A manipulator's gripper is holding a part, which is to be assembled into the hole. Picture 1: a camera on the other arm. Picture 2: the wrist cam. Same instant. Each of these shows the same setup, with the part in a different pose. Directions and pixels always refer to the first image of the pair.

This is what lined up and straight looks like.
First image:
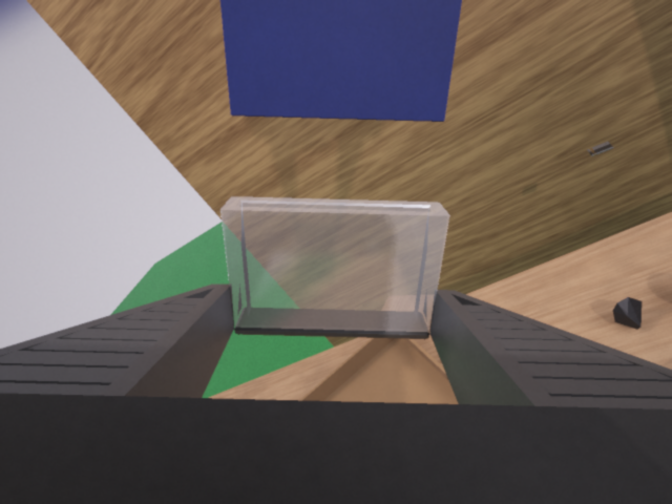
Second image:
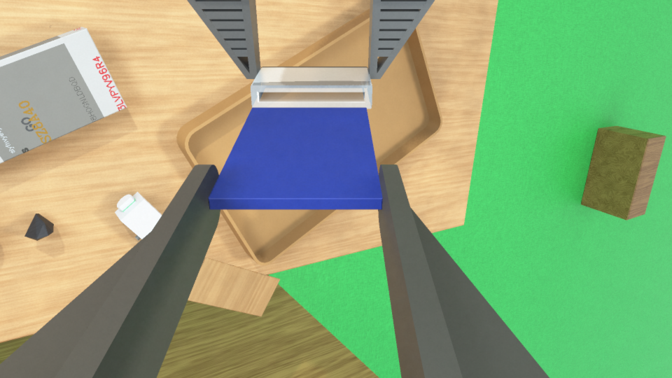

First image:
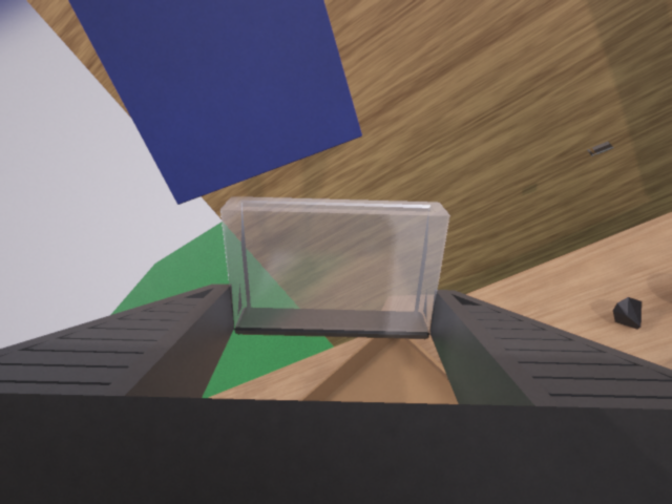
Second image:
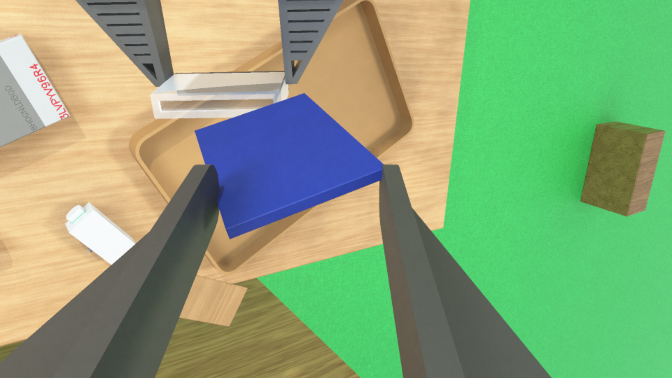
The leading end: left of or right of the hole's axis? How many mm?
Left, 12.7 mm

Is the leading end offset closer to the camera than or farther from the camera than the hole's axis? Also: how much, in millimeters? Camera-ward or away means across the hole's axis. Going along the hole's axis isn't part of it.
Farther, 2.7 mm

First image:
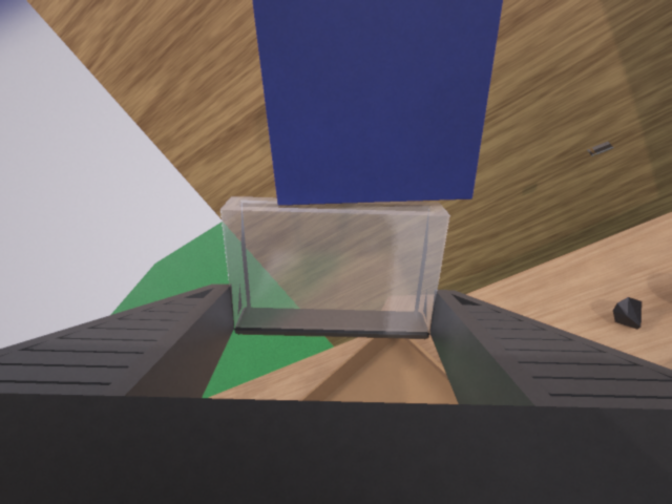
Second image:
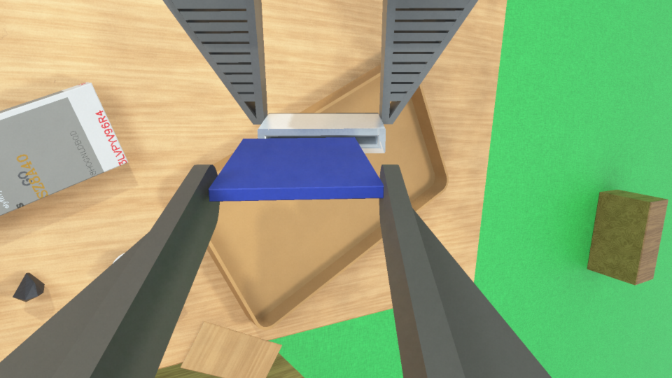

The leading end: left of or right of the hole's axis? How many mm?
Right, 7.7 mm
